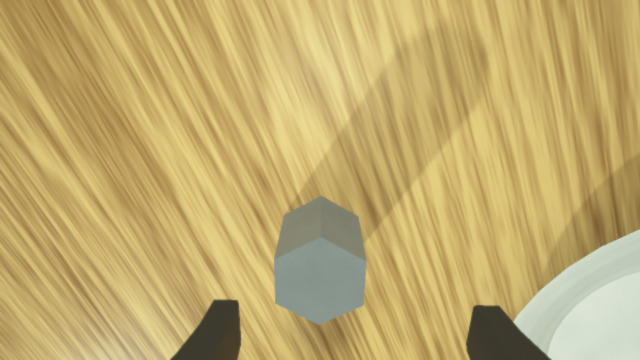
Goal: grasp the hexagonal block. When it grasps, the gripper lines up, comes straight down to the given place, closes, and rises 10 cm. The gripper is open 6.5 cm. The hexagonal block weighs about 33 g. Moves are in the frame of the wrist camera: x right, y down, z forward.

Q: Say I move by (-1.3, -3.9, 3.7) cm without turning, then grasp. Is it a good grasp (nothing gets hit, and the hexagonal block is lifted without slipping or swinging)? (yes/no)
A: no
